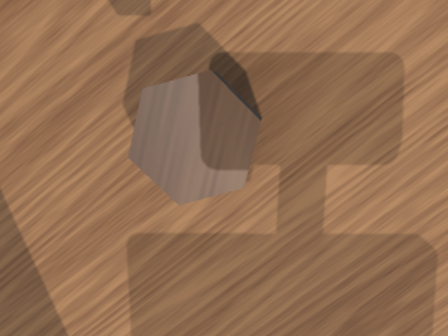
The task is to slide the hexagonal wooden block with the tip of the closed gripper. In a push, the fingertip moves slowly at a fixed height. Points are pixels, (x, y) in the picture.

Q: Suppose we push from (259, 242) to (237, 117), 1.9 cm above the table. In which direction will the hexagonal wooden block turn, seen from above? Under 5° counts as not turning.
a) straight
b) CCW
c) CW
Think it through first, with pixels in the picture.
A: In the picture, it goes mostly up.
The center of mass is at (198, 136).
The push's line passes right of the center of mass.
Pushing up, right of the center of mass, turns it counterclockwise.
Answer: b
